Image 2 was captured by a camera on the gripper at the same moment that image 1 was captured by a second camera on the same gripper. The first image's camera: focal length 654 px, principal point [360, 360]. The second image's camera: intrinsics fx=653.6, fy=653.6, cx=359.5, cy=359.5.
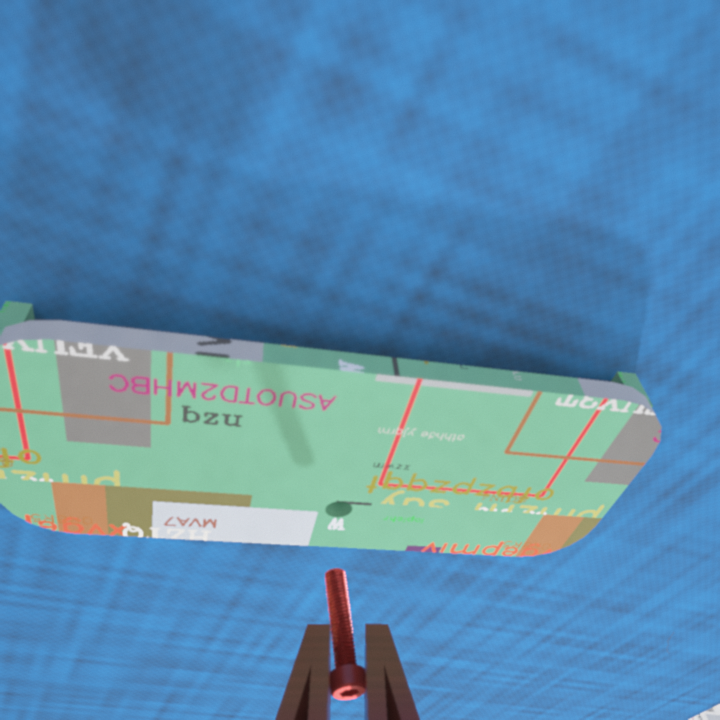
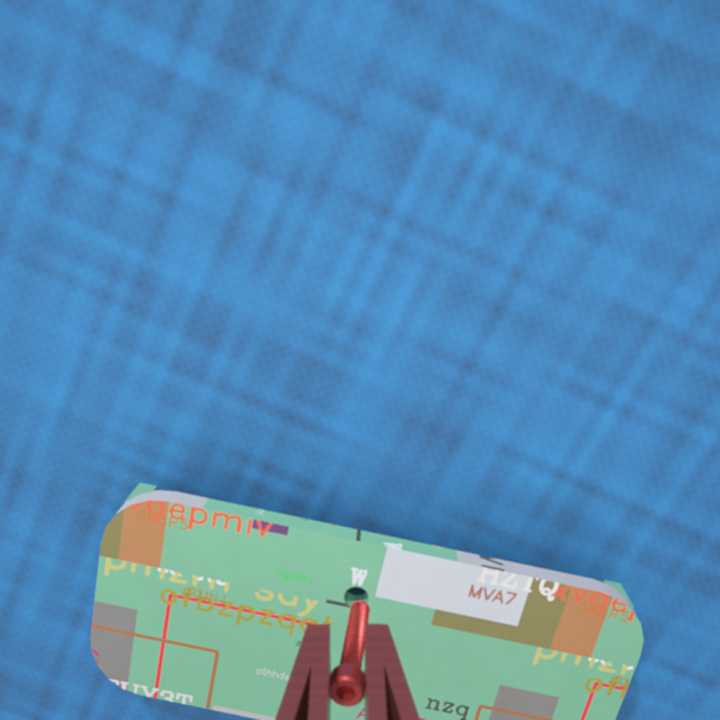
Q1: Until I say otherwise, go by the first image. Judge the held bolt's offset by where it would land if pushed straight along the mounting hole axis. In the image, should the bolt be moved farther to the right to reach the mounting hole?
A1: Yes
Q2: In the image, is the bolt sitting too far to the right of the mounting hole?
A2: No
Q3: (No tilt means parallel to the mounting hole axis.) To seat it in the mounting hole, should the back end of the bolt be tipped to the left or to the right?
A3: left
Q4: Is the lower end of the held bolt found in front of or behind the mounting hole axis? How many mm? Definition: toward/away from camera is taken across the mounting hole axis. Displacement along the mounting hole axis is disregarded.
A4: 4 mm behind
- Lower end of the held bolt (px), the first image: [334, 573]
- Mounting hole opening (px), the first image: [338, 509]
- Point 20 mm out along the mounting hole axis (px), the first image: [346, 643]
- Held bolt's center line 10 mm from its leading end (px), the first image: [343, 641]
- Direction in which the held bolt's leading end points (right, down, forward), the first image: [-0.14, -0.66, 0.73]
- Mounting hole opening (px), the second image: [356, 597]
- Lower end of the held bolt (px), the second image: [360, 608]
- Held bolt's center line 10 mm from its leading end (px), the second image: [352, 656]
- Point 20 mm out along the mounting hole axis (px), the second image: [348, 690]
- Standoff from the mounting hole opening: 8 mm
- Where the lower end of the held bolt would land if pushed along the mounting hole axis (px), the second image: [362, 576]
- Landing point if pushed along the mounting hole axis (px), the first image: [332, 524]
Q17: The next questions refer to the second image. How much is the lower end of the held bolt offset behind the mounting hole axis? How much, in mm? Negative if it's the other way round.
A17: -4
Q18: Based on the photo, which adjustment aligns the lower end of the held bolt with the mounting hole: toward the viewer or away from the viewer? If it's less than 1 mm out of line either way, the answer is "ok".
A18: Away
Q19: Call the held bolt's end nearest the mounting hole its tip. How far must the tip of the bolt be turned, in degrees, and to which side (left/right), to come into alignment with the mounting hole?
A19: 4 degrees, left
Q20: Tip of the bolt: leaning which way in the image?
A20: Right
